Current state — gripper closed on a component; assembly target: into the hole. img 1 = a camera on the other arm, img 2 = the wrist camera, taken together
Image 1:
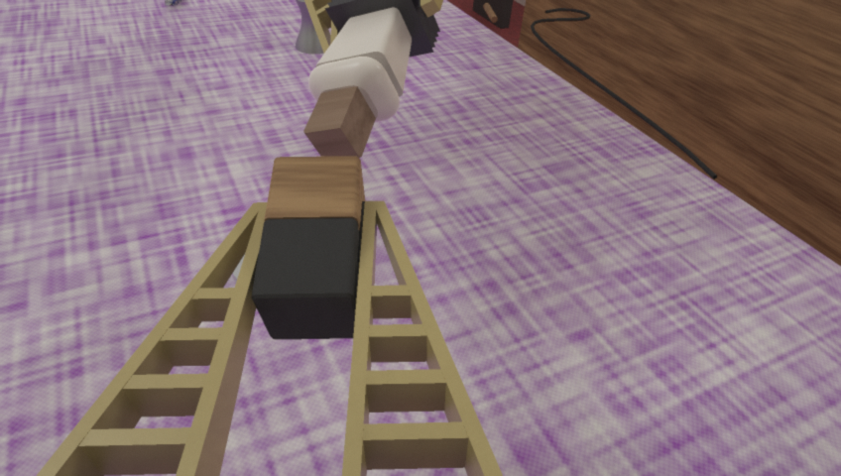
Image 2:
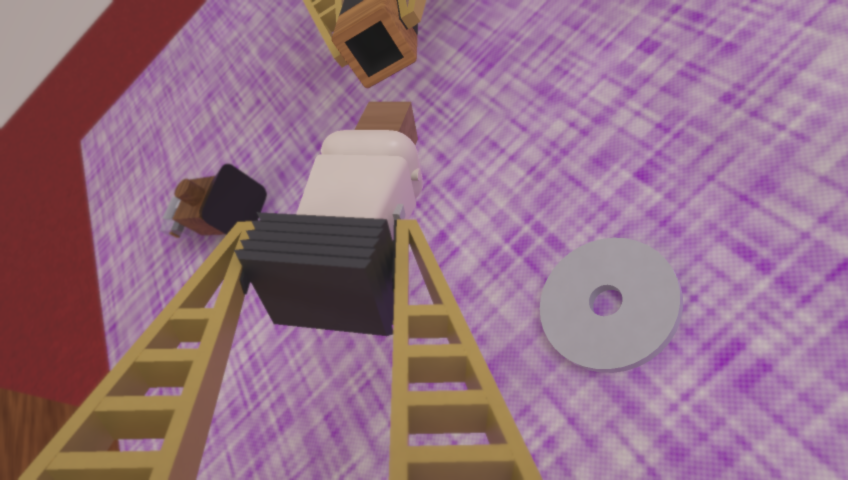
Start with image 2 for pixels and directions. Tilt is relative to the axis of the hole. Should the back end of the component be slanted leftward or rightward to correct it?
It should be slanted rightward.
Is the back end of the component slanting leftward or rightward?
It slants leftward.
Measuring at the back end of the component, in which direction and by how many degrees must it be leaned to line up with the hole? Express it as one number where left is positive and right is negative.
-11°
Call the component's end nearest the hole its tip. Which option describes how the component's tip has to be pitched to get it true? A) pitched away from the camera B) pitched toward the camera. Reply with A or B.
A
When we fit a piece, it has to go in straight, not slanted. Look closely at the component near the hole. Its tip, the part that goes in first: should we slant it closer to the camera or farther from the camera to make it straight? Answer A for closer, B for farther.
B
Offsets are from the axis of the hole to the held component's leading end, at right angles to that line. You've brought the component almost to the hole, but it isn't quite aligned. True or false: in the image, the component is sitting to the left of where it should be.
False
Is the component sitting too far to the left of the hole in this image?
No
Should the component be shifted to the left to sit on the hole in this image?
Yes
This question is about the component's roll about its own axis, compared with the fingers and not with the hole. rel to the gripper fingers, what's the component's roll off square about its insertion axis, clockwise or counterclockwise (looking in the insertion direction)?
counterclockwise
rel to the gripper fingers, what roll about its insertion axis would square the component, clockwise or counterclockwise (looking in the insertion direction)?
clockwise
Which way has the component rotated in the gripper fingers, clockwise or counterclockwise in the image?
Counterclockwise
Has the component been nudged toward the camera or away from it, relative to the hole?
Away from it
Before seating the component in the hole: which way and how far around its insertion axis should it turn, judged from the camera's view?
counterclockwise 23°
